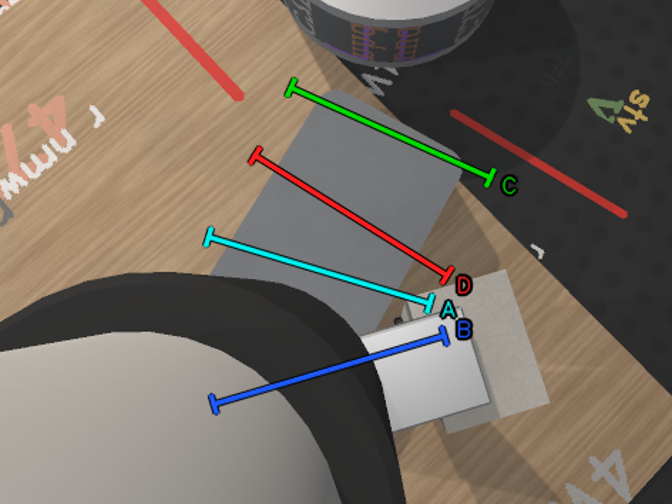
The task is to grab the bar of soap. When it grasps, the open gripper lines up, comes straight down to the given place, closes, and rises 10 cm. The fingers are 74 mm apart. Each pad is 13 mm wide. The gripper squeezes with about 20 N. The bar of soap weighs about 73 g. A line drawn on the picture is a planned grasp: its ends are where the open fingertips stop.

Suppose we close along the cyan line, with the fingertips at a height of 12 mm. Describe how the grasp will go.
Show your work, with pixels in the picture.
Open fingertips: [208, 236] and [429, 303]
Way in: clear.
The fingers overlap it by 11 mm from their tips.
Width at the pads: 54 mm
Once gripped, the pads press on it about 15° from head-on.
Weight: about 73 g
Center of mass: [336, 232], 13 mm horizontally from the middle of where it's gripped
The pads can hold that.
Answer: It's held firmly, and lifts cleanly.
